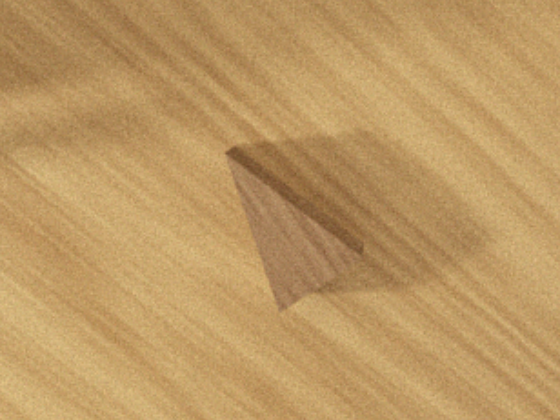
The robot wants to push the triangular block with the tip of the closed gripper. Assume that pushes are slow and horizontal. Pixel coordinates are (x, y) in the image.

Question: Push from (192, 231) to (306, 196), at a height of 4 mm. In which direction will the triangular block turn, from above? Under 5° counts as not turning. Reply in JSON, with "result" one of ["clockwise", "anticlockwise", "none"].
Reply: {"result": "clockwise"}
